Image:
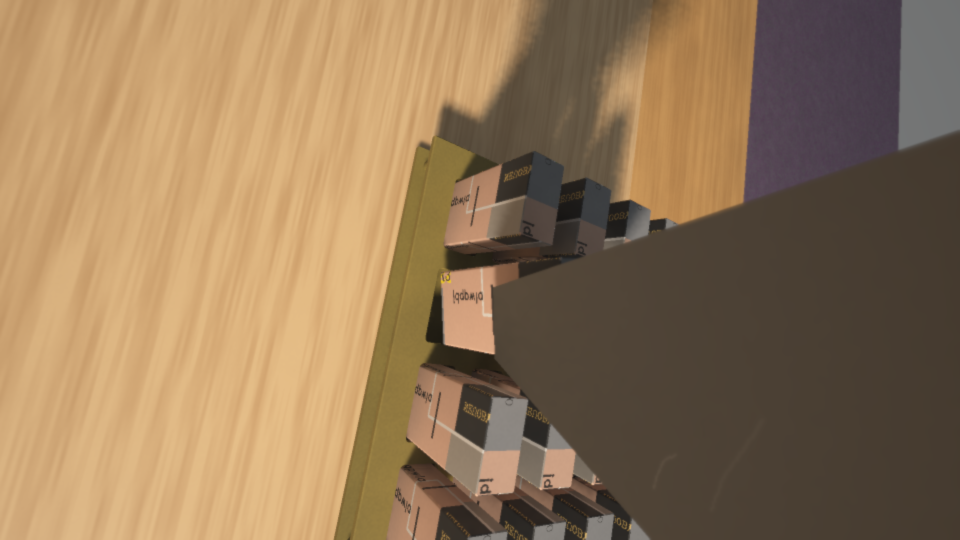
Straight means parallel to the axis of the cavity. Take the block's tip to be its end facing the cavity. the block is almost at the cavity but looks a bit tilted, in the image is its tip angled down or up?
its tip is angled down.
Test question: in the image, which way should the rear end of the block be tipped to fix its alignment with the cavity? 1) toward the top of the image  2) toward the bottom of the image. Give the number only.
2
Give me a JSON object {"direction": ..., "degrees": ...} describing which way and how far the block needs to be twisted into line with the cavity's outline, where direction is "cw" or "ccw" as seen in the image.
{"direction": "cw", "degrees": 13.4}
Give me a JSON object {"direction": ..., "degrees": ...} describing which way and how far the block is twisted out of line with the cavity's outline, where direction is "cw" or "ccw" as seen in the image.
{"direction": "ccw", "degrees": 13.4}
